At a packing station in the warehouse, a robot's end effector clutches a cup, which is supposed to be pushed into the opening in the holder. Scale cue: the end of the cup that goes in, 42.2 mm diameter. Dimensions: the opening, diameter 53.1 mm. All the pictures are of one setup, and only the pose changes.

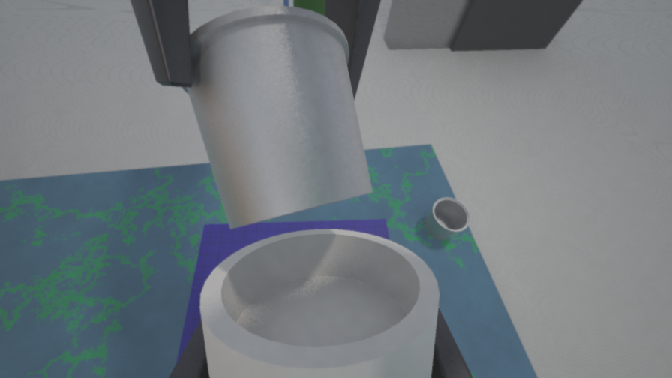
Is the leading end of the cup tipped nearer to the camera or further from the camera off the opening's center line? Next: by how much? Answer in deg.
nearer, 17.8 degrees
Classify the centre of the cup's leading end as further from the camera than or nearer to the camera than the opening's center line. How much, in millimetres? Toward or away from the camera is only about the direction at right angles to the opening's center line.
further, 8 mm
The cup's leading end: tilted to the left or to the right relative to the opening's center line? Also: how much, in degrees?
right, 12.9 degrees
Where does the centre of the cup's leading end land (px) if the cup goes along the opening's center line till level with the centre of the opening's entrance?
(305, 257)

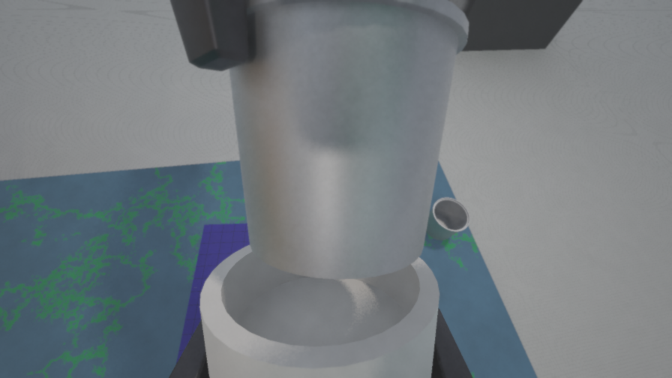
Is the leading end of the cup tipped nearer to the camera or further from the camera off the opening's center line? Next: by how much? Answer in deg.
nearer, 1.3 degrees
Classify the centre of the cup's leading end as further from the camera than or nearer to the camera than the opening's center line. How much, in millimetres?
nearer, 5 mm
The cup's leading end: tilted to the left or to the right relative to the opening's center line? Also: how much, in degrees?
left, 1.4 degrees
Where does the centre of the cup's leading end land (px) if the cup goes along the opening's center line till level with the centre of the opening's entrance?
(336, 280)

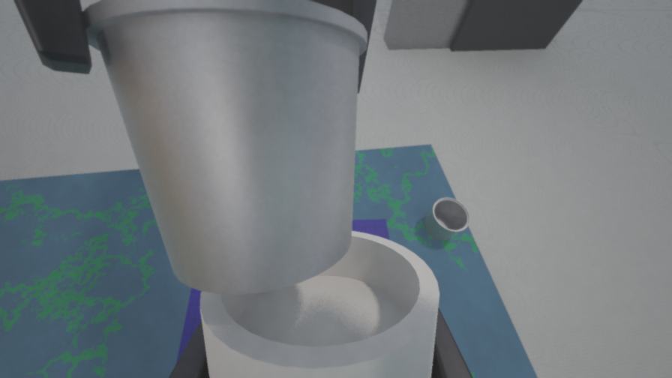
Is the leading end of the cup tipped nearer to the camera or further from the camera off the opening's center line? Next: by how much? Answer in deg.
further, 2.1 degrees
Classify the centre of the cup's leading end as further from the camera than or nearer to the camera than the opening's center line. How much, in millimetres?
nearer, 3 mm
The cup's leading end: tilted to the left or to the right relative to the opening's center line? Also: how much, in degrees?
right, 2.7 degrees
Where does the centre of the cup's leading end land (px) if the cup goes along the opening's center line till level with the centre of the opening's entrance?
(271, 282)

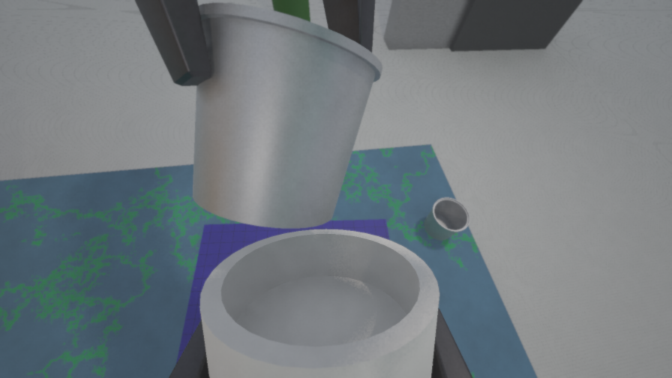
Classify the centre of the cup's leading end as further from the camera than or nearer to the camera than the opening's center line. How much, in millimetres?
further, 15 mm
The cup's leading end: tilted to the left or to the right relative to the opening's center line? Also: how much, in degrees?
left, 12.6 degrees
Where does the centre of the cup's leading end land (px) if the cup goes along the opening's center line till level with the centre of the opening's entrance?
(271, 250)

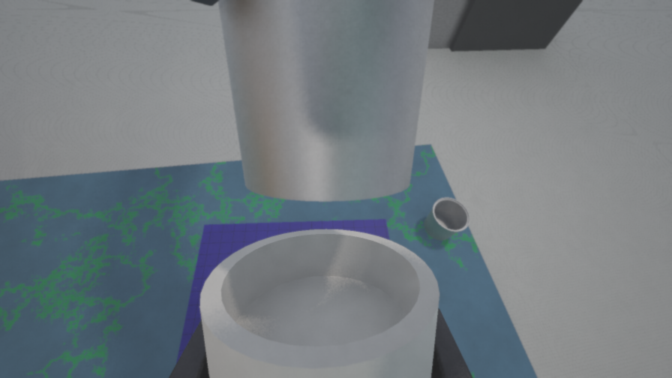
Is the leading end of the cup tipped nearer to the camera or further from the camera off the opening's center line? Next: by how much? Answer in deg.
0.0 degrees
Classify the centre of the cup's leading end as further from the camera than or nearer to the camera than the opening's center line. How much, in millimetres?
further, 2 mm
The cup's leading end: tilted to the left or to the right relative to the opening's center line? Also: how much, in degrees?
0.0 degrees
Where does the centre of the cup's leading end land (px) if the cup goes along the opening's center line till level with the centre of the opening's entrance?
(328, 267)
